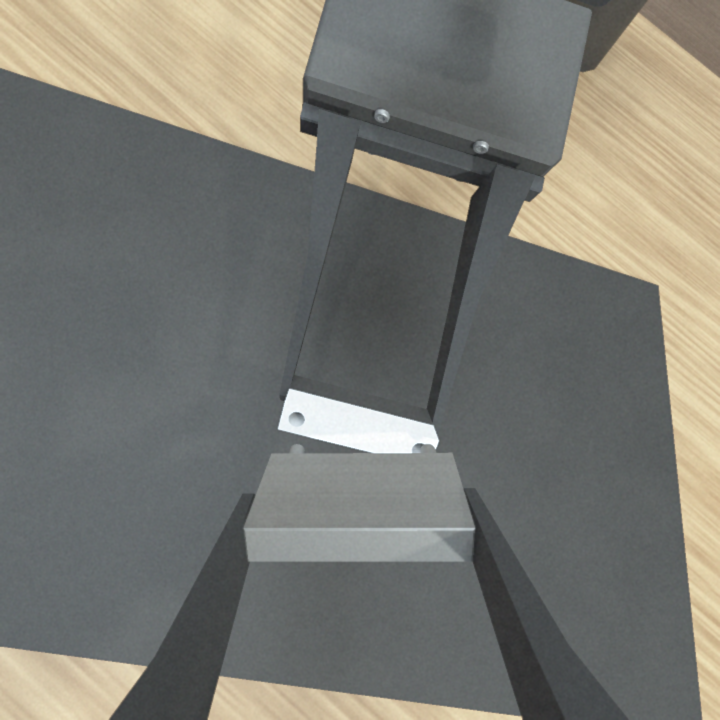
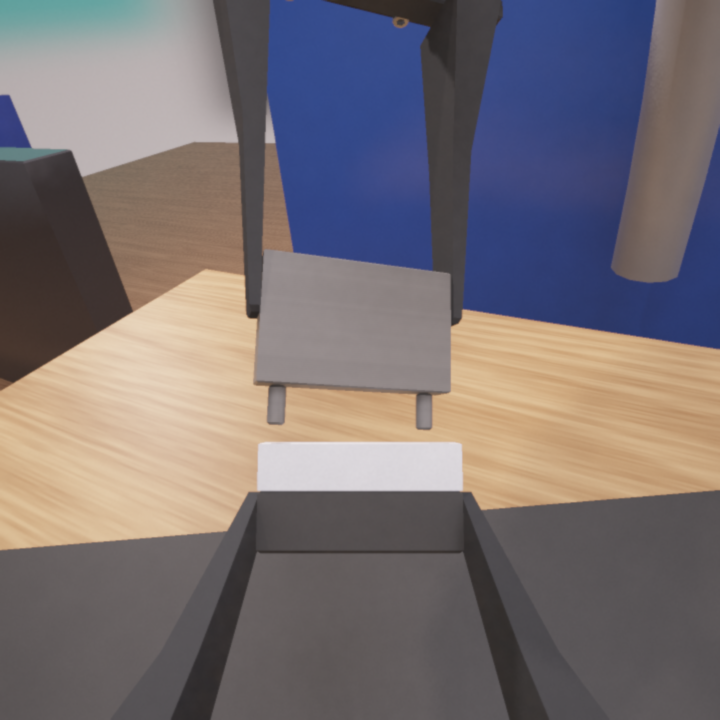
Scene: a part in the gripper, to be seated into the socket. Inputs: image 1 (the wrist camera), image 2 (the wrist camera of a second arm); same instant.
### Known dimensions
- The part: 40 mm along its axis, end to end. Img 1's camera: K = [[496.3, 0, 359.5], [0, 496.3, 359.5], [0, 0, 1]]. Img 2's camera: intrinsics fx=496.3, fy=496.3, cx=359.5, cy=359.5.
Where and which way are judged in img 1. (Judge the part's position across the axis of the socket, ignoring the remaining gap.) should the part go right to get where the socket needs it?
no
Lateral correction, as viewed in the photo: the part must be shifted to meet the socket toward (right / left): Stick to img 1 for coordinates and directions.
Left
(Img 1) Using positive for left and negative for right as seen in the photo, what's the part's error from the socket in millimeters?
-0.9 mm
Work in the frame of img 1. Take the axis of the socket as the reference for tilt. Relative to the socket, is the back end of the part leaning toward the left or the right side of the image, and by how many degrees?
Toward the left side, 2 degrees
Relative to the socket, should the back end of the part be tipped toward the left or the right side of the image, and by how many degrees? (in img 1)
Toward the right side, 2 degrees
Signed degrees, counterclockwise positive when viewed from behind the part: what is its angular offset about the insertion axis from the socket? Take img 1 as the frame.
+17
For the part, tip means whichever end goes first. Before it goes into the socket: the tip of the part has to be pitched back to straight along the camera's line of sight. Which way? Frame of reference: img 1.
Away from the lens
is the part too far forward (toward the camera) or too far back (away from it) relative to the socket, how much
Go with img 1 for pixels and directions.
too far back, 2.8 mm
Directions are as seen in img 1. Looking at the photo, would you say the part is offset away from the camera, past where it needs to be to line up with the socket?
Yes
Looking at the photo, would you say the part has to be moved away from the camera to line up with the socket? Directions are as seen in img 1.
No
